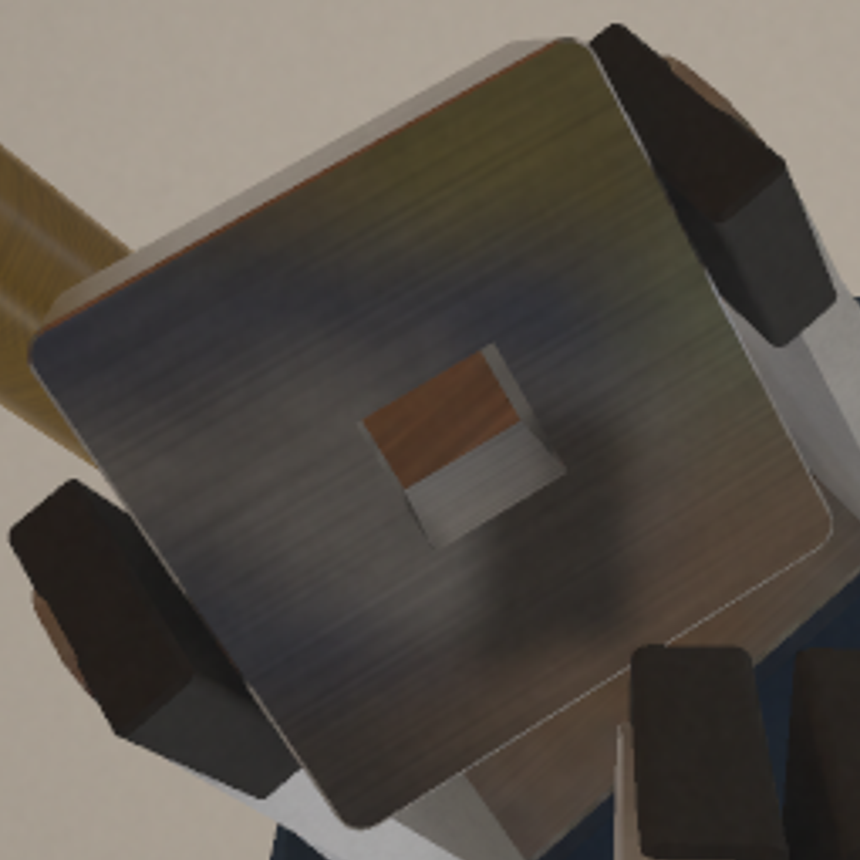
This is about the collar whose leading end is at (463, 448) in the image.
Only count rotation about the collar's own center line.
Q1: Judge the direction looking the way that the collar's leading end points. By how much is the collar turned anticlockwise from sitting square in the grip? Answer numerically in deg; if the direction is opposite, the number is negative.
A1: 10

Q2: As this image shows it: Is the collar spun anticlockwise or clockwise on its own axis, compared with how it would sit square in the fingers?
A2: clockwise

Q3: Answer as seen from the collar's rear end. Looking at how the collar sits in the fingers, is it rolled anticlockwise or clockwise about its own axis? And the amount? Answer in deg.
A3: 10° anticlockwise

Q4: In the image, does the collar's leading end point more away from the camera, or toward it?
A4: toward

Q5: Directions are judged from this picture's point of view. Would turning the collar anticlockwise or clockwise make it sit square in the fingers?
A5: anticlockwise
